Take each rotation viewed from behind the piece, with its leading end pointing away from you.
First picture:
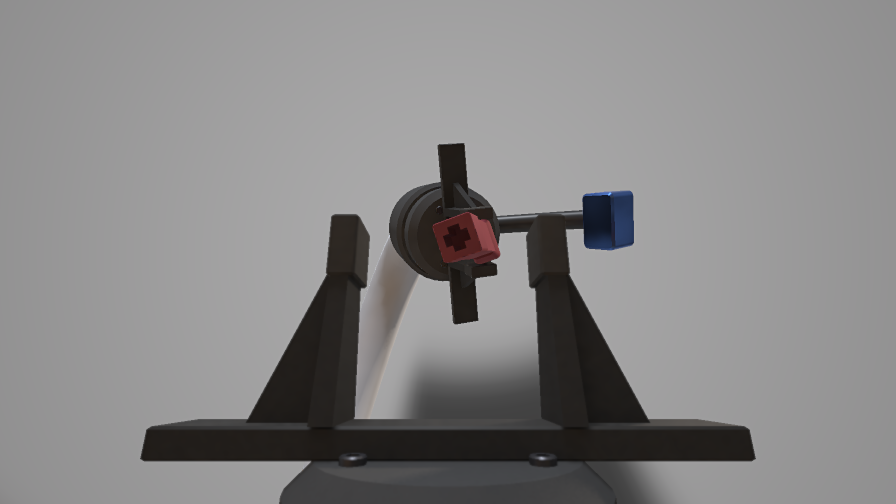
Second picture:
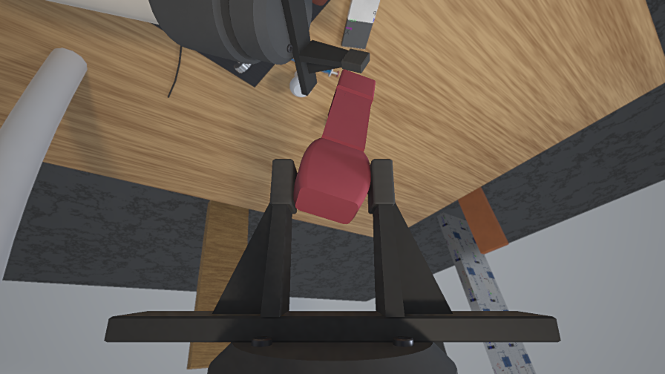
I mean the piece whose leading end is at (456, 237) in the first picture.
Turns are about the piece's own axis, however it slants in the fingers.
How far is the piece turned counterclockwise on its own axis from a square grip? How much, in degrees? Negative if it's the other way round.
-16

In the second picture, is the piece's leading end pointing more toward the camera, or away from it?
away

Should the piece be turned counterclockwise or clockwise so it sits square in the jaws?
counterclockwise

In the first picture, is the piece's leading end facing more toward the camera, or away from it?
toward
